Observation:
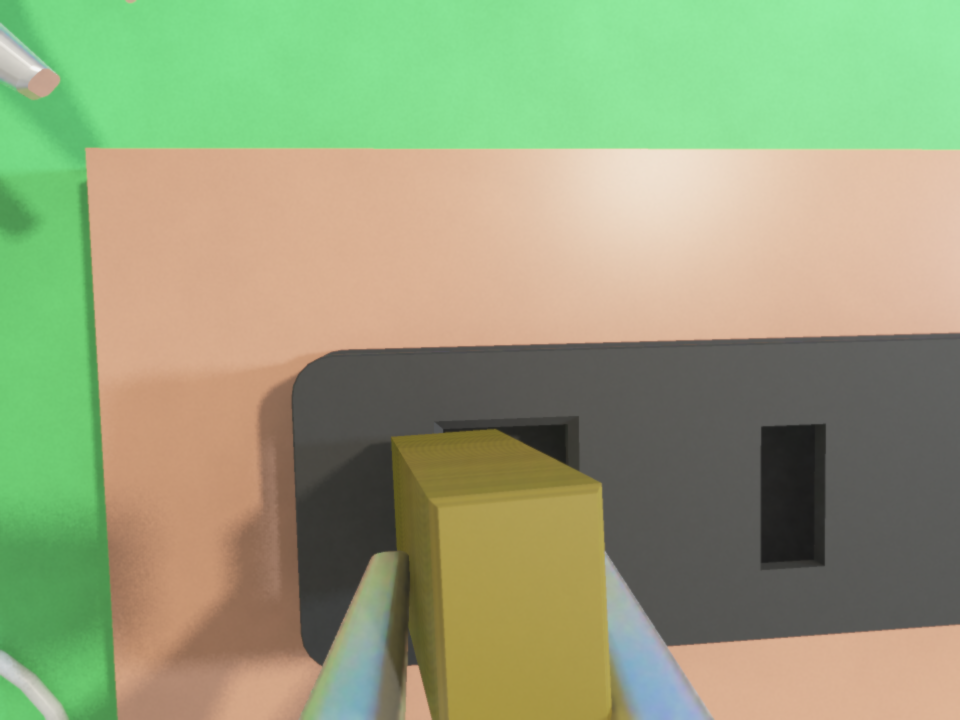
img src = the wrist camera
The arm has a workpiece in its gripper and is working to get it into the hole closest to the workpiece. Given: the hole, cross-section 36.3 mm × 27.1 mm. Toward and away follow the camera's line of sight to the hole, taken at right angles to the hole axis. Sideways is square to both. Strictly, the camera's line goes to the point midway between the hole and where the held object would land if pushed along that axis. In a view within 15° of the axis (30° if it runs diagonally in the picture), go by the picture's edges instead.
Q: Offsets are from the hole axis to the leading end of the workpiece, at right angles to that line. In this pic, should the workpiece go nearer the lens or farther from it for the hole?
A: Farther

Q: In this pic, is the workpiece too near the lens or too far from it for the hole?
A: Too near

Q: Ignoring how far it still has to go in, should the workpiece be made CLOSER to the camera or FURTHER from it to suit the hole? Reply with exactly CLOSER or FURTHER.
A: FURTHER

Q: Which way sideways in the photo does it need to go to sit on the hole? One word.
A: right

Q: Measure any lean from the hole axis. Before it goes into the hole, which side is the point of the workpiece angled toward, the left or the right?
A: It's angled toward the left.
